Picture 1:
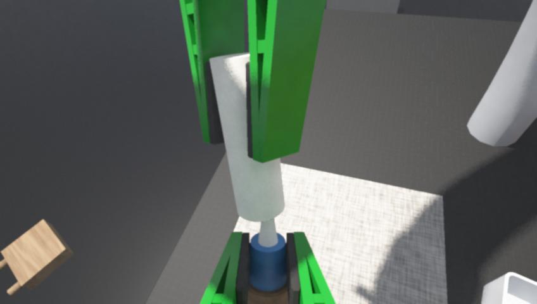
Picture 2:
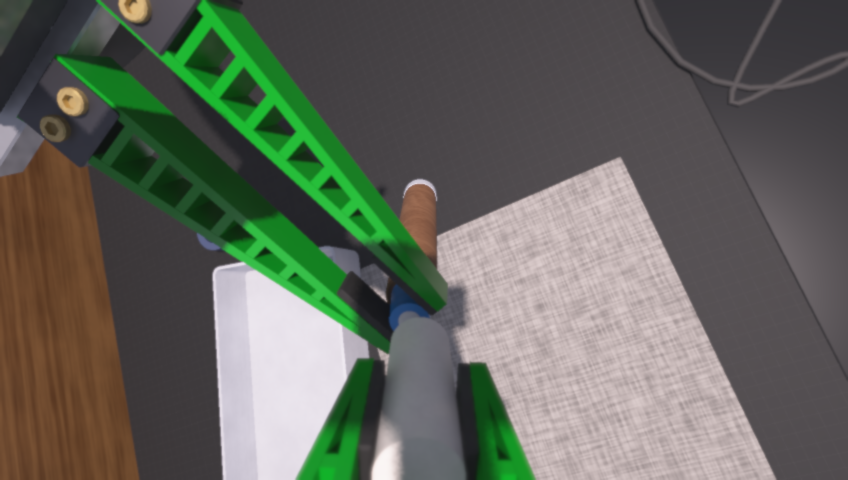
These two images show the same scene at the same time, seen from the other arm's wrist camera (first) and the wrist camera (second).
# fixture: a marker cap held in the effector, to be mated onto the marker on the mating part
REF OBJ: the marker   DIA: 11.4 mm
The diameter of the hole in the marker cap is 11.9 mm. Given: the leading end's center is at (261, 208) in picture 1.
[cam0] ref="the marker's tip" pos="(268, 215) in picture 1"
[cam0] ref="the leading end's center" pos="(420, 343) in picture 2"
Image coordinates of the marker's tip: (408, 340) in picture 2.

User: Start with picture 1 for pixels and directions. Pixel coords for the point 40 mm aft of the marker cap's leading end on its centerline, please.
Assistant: (240, 64)
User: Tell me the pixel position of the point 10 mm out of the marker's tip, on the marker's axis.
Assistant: (268, 182)
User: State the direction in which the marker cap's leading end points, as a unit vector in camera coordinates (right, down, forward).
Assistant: [0.11, 0.92, 0.38]
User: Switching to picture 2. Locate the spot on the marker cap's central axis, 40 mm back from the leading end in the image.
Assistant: (419, 466)
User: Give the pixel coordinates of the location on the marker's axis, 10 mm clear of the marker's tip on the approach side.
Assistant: (405, 367)
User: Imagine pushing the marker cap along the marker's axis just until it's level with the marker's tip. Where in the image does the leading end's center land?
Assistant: (420, 340)
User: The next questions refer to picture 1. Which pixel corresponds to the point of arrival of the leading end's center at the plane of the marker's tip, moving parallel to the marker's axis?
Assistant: (261, 211)
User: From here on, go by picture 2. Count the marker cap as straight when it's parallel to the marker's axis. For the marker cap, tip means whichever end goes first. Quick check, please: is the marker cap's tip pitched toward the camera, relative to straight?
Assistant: No
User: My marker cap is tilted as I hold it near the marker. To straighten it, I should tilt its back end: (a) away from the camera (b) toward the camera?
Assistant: a
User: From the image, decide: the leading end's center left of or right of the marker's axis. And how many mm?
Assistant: right, 2.9 mm
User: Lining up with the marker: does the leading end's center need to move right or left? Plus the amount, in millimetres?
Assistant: left, 2.9 mm
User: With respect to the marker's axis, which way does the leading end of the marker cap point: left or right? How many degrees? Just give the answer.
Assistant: left, 1°
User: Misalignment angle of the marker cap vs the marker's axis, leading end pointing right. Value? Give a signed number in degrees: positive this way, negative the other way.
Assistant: -1
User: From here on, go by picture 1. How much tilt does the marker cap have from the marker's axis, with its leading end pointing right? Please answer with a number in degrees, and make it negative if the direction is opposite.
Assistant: 7
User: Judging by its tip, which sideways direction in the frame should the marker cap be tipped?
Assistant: Left
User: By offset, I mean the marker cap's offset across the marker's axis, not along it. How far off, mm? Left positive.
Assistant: 1.9 mm
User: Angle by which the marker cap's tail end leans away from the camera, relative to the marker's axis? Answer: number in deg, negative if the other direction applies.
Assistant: -5
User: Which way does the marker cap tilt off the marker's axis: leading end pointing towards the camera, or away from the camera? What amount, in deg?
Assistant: away, 5°
